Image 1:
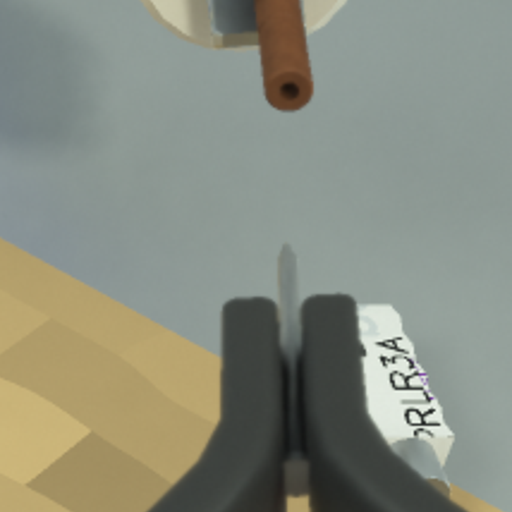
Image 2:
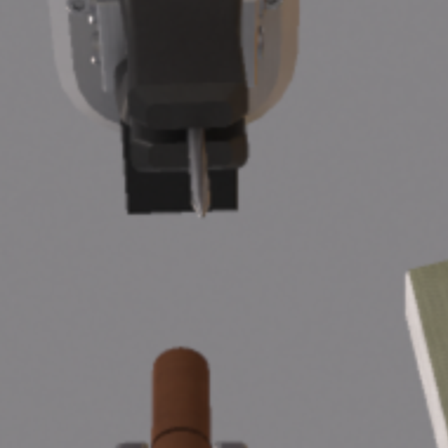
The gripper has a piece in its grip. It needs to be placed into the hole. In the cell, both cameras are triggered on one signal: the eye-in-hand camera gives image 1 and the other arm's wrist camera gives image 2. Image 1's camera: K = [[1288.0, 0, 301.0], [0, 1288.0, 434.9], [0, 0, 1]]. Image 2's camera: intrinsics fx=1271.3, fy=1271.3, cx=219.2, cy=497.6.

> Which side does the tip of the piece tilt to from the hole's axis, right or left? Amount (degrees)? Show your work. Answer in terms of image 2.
Tip at [202, 217]
20 mm back along its center line: [195, 135]
If it were straight, that would be at [200, 140]
The difference has a component of 4.5 px left
At about 7.16 px/mm, that's 4.5 / 7.16 = 0.6 mm
Its tail end leans asin(0.6 / 20) = 2° that way, so its tip points right
Answer: right, 2°
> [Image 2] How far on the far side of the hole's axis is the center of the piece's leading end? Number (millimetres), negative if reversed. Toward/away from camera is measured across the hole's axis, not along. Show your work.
Image 2: tip at [202, 217], hole at [180, 367]
Image 1: tip at [286, 242], hole at [289, 91]
Let g be the gap along the axis, d the offset away from image 2's camera, and s the offset to the right in image 2
s ≈ 2.9 mm
In image 2 it looks 19.2 mm out along the axis: 0.62 g - 0.79 d + 0.01 s = 19.2
In image 1 it looks -2.7 mm across the axis (right is positive): 1.0 d - 0.08 s = -2.7
Solving: g = 27.8 mm, d = -2.5 mm
Answer: -2.5
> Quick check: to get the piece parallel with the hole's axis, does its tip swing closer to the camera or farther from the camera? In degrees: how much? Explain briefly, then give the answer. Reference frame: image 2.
Tip at [202, 217]
20 mm back along its center line: [195, 135]
If it were straight, that would be at [200, 140]
The difference has a component of 5.7 px closer to the camera
At about 6.56 px/mm, that's 5.7 / 6.56 = 0.9 mm
Its tail end leans asin(0.9 / 20) = 3° that way, so its tip points farther from the camera
Answer: closer, 3°
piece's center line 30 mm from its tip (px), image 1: [294, 419]
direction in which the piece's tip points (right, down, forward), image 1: [-0.03, -0.69, 0.72]
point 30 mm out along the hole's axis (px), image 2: [180, 225]
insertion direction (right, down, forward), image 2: [0.03, 0.69, -0.72]
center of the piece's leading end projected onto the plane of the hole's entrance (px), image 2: [206, 350]
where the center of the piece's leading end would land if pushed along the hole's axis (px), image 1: [271, 112]
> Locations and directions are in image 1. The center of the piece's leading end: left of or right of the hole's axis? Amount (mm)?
left, 2.6 mm
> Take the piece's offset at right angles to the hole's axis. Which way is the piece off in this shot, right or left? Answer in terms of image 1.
It's off to the left.
